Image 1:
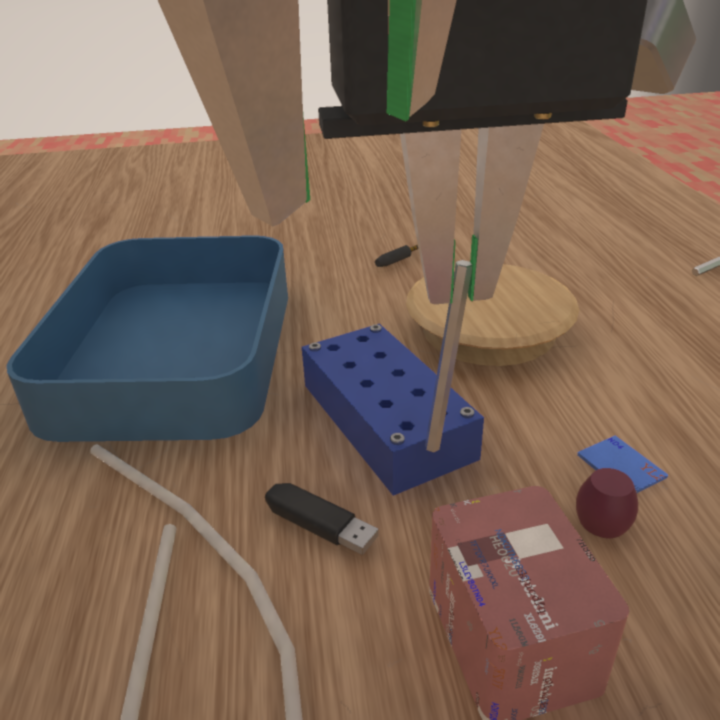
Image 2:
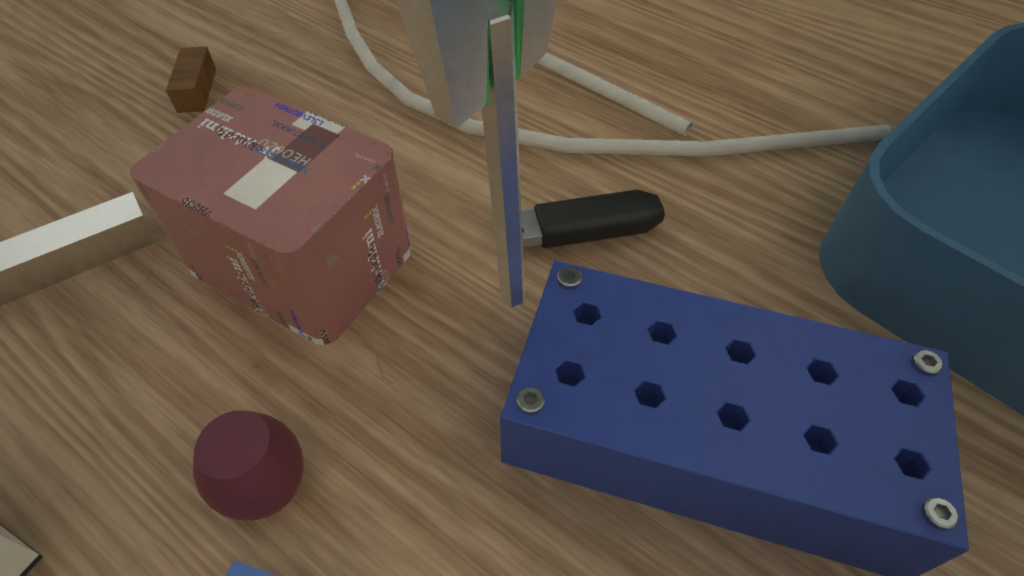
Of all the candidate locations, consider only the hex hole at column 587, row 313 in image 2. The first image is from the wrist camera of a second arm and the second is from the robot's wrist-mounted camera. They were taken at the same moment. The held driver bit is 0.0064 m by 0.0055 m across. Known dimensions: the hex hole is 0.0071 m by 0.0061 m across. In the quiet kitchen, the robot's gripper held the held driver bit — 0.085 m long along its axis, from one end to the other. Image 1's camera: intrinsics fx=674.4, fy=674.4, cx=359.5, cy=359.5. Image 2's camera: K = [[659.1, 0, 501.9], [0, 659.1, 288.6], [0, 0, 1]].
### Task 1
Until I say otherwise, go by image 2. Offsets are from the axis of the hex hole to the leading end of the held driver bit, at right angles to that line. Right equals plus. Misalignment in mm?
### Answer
-19 mm
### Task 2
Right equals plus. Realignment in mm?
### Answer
19 mm
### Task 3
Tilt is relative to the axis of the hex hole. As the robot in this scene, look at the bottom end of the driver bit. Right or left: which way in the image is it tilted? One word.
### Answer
right
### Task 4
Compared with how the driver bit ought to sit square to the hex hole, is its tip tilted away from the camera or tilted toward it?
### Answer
Away from the camera
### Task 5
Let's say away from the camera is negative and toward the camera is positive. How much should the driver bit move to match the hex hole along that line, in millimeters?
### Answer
+3 mm
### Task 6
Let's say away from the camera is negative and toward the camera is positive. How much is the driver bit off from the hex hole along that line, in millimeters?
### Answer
-3 mm
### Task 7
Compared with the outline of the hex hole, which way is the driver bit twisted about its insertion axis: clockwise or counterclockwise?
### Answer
It's twisted clockwise.
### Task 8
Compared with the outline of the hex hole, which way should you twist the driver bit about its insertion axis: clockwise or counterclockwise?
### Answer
Twist it counterclockwise.
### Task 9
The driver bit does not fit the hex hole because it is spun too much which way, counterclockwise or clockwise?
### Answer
clockwise
